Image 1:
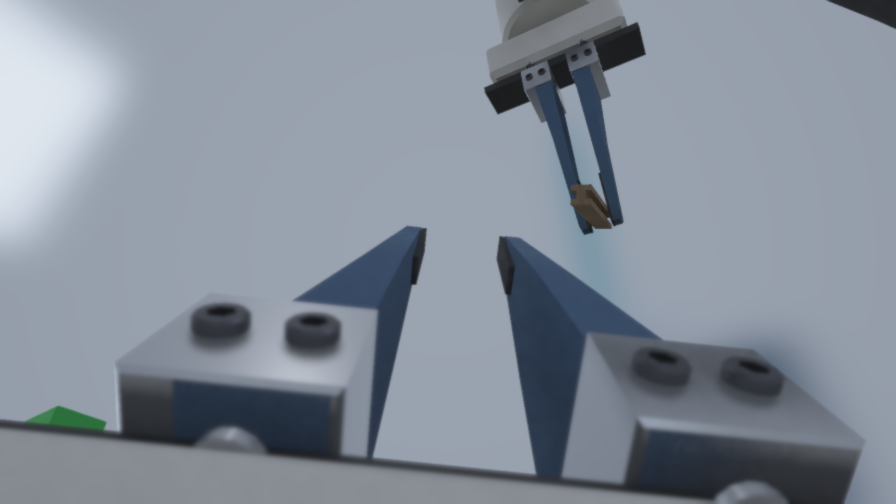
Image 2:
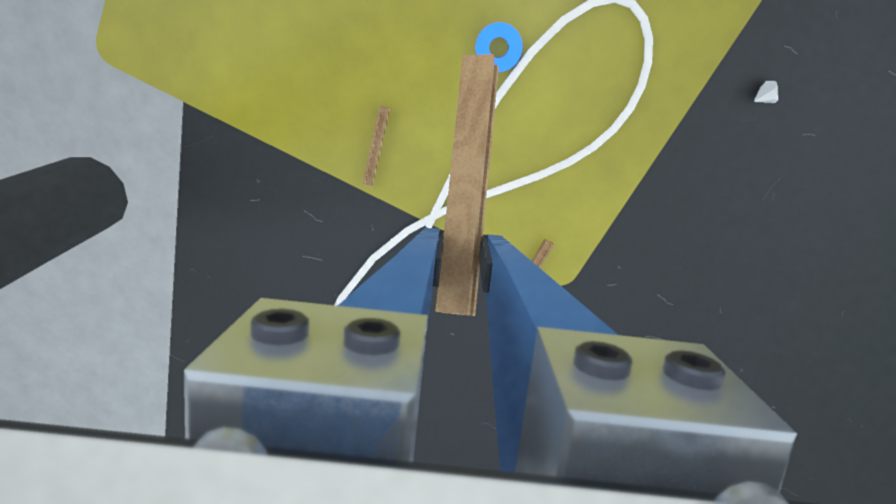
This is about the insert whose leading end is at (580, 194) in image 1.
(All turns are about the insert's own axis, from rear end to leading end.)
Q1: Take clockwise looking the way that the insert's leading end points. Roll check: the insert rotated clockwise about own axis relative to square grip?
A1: no
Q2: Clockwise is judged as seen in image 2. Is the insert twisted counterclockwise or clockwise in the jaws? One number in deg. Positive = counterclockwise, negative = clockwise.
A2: 17
